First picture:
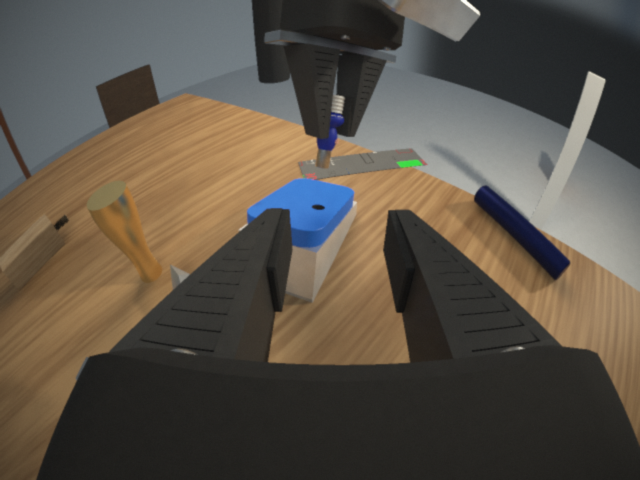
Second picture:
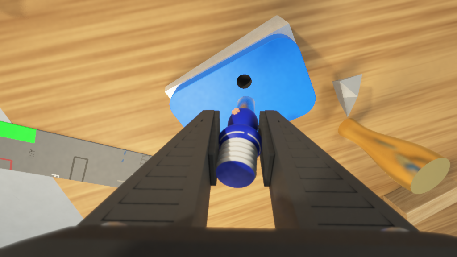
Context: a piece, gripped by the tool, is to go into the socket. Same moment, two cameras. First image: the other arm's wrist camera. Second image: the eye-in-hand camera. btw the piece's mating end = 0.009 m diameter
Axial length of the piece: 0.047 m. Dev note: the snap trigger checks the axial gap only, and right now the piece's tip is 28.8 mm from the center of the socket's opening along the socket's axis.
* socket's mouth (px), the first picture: (318, 207)
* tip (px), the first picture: (321, 167)
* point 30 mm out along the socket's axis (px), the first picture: (322, 165)
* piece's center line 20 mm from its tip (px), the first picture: (327, 136)
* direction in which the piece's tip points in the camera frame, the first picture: [-0.17, 0.90, 0.40]
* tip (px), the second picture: (246, 103)
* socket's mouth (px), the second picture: (244, 81)
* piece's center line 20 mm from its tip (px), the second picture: (242, 126)
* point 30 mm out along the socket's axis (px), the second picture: (246, 104)
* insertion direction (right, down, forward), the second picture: [0.02, -0.56, 0.83]
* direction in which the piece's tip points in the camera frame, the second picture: [0.14, -0.57, 0.81]
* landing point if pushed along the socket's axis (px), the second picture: (244, 81)
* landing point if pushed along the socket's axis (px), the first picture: (318, 207)
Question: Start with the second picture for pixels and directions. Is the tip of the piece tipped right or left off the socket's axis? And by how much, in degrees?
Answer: 7° right
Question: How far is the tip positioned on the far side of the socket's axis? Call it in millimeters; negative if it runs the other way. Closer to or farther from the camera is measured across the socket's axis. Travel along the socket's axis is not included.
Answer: 0.1
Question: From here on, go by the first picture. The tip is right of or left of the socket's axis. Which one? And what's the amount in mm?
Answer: 0.1 mm left
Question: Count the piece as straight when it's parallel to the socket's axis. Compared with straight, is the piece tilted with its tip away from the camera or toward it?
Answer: It's tilted with its tip toward the camera.
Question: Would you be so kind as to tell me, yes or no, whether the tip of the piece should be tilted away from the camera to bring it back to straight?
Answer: Yes
